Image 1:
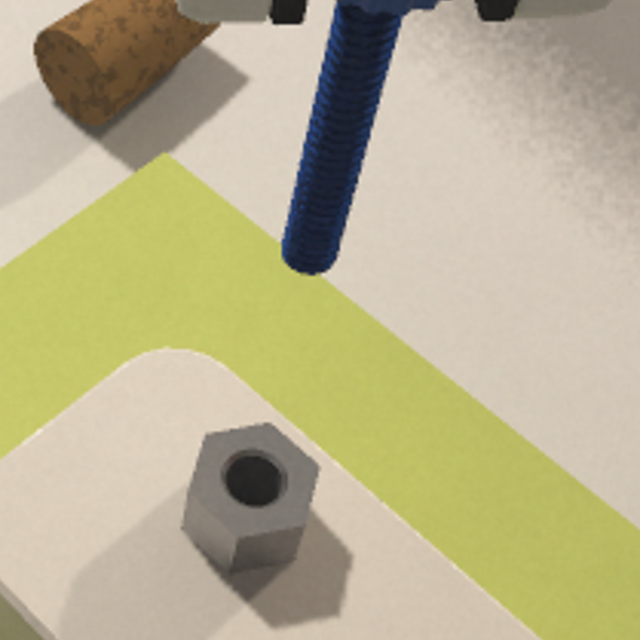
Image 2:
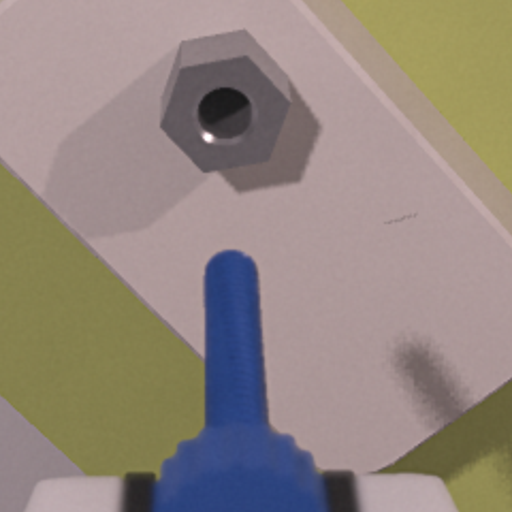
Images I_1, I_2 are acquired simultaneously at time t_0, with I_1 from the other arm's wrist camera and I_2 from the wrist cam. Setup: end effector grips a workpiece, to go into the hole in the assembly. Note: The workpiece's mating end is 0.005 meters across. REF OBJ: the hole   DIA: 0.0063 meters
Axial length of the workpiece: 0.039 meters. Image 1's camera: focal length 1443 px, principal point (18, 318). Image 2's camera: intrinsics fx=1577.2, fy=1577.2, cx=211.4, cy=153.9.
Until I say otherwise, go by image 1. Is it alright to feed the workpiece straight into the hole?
No. Move the workpiece 1 mm nearer to the camera. Then guide it straight in.
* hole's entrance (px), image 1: (254, 478)
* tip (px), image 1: (308, 254)
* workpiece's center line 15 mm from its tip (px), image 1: (336, 139)
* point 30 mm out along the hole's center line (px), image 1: (293, 325)
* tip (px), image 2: (231, 272)
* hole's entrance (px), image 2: (225, 115)
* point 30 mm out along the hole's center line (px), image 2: (229, 230)
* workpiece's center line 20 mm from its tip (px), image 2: (235, 389)
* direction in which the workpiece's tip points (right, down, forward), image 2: [-0.01, -0.39, 0.92]
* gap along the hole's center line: 40 mm
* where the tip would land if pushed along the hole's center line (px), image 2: (225, 110)
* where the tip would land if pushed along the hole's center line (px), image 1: (253, 473)

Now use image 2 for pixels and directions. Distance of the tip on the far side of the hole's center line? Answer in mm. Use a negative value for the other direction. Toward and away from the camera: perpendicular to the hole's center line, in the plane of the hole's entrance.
-1
